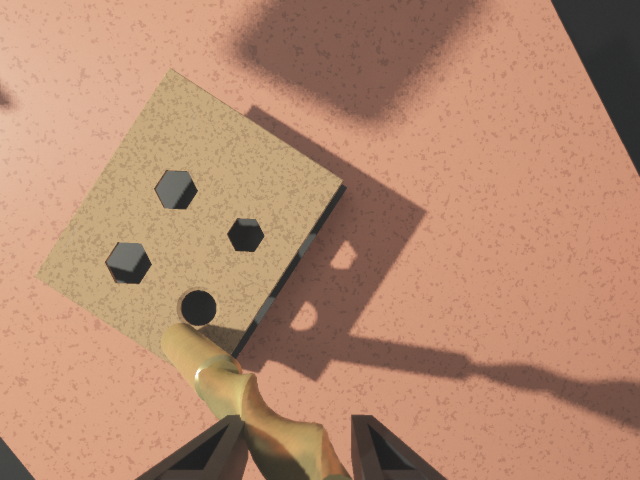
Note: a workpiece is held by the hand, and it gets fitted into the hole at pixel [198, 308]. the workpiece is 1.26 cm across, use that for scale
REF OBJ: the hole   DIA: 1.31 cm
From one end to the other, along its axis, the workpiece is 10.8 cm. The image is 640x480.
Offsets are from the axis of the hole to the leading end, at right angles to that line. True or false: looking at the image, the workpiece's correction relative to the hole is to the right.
True

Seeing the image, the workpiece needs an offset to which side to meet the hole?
The right

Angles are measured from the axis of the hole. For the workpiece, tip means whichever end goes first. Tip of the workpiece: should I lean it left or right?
Right.

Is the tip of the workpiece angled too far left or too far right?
Too far left

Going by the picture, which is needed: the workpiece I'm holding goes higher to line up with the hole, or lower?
higher

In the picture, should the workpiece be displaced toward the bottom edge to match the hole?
No
